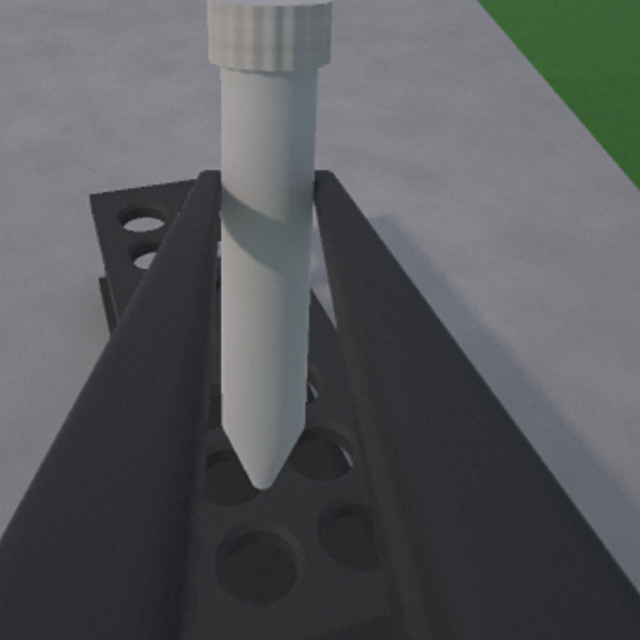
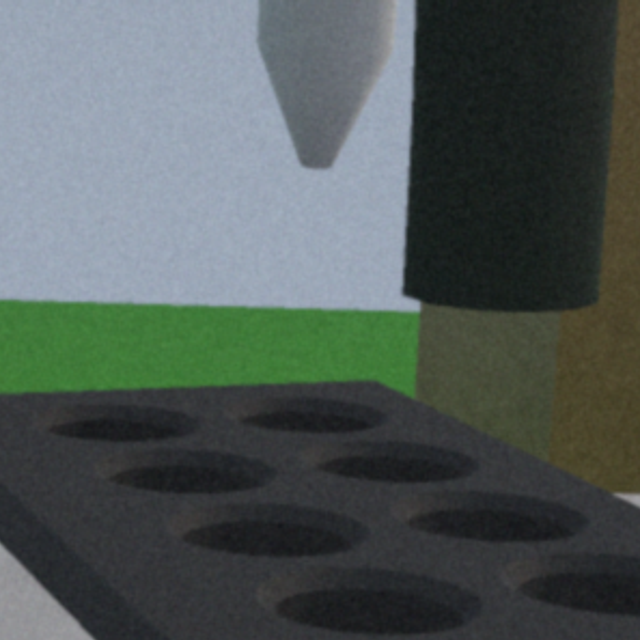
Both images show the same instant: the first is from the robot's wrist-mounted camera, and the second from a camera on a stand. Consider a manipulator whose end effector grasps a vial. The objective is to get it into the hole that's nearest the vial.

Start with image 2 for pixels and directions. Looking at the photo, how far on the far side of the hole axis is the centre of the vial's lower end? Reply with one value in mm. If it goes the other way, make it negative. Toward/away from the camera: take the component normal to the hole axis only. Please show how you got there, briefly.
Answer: Image 2: tip at (316, 164), hole at (306, 414)
Image 1: tip at (262, 481), hole at (260, 561)
Let g be the gap along the axis, d the offset away from image 2's camera, and s the offset to the right in image 2
s ≈ -0.4 mm
In image 2 it looks 35.4 mm out along the axis: 0.98 g + 0.21 d = 35.4
In image 1 it looks 16.4 mm out along the axis: 0.55 g - 0.83 d + 0.06 s = 16.4
Solving: g = 35.3 mm, d = 3.6 mm
=> 3.6
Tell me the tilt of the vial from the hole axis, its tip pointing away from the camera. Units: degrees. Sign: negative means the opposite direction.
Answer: 11
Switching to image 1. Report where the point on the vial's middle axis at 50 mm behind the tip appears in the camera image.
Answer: (265, 288)
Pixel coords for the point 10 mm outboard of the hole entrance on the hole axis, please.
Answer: (260, 536)
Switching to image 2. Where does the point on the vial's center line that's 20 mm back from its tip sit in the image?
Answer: (326, 23)
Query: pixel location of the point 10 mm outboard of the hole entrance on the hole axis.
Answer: (309, 346)
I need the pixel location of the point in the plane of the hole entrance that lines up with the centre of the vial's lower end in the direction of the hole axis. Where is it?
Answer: (303, 409)
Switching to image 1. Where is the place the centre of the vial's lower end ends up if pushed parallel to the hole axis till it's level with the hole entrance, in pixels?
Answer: (260, 574)
